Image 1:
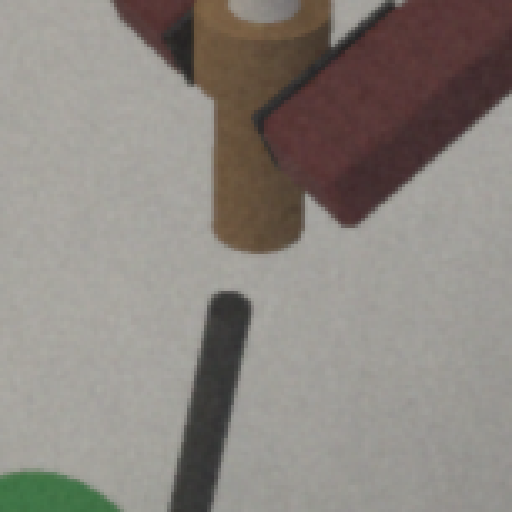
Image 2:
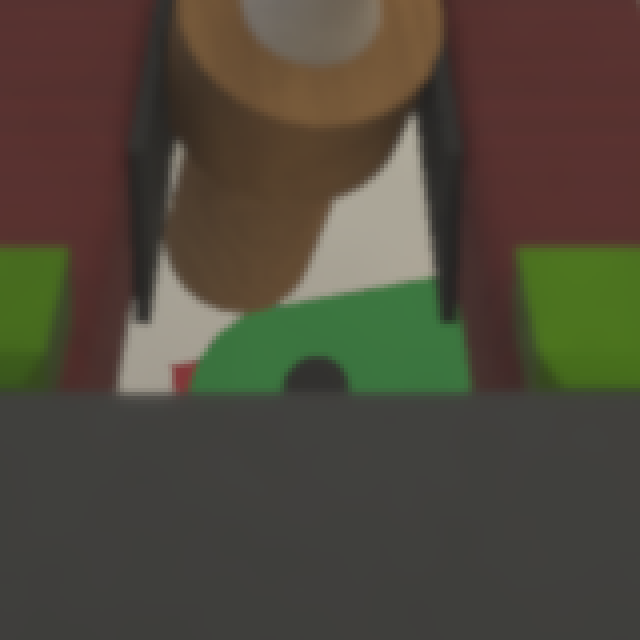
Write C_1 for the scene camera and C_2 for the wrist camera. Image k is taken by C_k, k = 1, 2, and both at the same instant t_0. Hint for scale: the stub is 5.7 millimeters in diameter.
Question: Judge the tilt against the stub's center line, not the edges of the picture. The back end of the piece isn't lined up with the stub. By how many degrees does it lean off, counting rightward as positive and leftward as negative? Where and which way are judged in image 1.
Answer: -8°
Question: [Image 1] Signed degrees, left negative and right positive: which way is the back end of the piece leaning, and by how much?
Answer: -8°
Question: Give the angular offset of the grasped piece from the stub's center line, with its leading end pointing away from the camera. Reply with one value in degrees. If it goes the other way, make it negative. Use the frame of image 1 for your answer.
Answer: -11
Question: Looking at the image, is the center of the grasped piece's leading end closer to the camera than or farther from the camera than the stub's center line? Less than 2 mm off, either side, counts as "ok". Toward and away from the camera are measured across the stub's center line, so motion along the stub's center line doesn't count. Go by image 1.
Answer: closer
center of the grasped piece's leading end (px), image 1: (257, 229)
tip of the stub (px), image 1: (230, 306)
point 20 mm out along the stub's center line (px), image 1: (252, 196)
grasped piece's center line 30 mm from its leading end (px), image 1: (263, 21)
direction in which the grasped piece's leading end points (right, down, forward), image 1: [0.00, 0.84, 0.55]
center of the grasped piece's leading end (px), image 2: (238, 241)
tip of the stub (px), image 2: (315, 388)
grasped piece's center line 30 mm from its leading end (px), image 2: (304, 25)
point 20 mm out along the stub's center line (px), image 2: (299, 275)
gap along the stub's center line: 19.9 mm
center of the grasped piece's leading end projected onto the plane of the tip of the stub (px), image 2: (260, 356)
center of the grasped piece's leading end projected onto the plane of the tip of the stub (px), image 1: (235, 339)
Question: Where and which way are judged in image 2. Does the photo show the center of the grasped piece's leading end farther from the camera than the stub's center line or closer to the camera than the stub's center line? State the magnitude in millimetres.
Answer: farther, 3.6 mm
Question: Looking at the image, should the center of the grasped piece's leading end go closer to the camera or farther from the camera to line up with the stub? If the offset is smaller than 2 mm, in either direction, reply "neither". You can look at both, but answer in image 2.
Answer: closer
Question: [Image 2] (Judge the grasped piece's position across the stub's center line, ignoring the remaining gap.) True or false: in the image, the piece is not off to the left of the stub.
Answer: False
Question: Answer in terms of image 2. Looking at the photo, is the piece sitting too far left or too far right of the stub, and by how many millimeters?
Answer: Too far left, 4.1 mm
